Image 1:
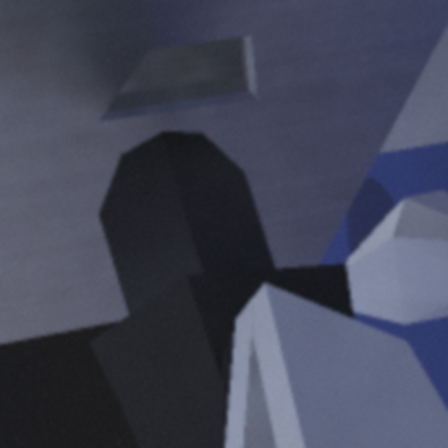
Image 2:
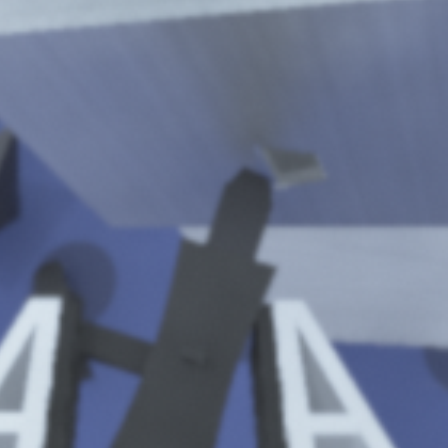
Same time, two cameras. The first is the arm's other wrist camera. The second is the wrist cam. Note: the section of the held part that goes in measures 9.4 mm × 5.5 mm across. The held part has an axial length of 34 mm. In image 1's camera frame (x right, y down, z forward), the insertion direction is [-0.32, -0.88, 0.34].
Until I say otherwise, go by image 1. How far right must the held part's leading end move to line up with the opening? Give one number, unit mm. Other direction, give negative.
2.7
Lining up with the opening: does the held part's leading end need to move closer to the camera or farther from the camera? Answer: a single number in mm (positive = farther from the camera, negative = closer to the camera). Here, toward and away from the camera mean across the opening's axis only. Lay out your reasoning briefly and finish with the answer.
Image 1: tip at (168,143), opening at (189,77)
Image 2: tip at (255,178), opening at (292,167)
Let g be the gap along the axis, d the offset away from image 1's camera, and s the offset to the right in image 1
s ≈ -2.7 mm
In image 1 it looks 3.2 mm out along the axis: 0.84 g + 0.54 d + 0.01 s = 3.2
In image 2 it looks -3.9 mm across the axis (right is positive): -0.77 d + 0.64 s = -3.9
Solving: g = 2.0 mm, d = 2.8 mm
Answer: -2.8
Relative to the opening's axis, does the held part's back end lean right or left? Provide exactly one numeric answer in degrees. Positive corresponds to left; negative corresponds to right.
4
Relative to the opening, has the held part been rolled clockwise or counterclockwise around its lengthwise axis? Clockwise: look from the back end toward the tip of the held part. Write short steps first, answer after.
Across its tip, its midline runs from (136,143) to (199,142)
Matched to the opening, that would run from (130,149) to (205,136)
So it's rolled about 20° clockwise
Answer: Clockwise
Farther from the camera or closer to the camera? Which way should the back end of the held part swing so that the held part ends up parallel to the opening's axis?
Closer
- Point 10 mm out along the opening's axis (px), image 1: (244,215)
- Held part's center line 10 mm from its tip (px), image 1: (215,293)
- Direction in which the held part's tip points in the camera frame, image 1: [-0.29, -0.94, 0.16]
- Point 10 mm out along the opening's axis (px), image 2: (282,250)
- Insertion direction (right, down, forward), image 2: [0.15, -0.95, 0.26]
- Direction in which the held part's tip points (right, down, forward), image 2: [0.32, -0.93, 0.17]
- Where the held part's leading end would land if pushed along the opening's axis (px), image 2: (257,163)
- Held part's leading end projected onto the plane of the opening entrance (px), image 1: (158,117)
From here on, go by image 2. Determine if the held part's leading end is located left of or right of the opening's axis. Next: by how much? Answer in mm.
3.9 mm left
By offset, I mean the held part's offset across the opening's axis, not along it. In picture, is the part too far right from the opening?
No
